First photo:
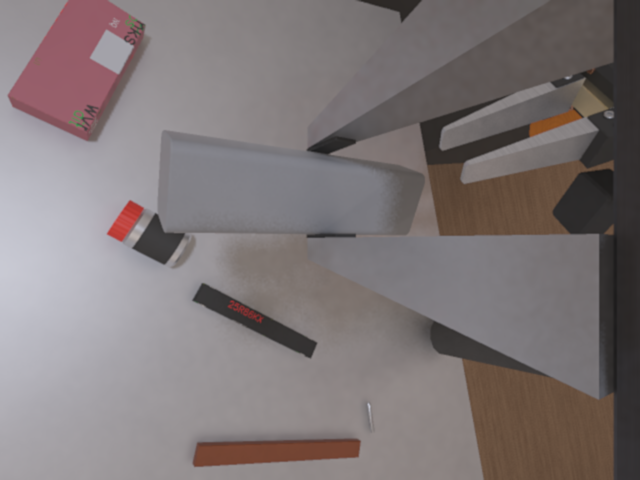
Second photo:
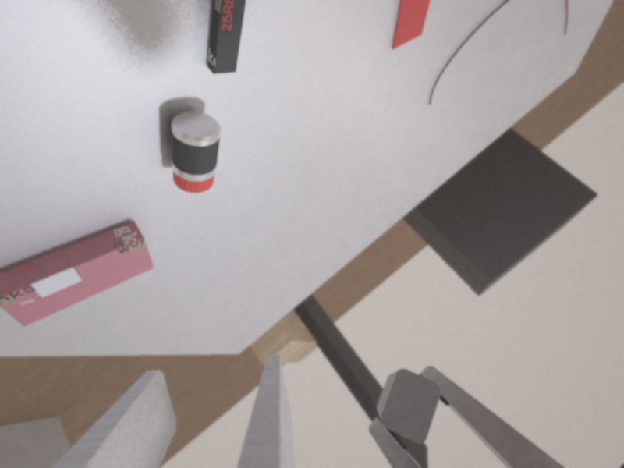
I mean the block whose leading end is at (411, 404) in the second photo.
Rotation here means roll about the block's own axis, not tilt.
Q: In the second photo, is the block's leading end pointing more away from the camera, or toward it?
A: Toward

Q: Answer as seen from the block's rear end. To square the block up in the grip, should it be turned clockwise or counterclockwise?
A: Counterclockwise
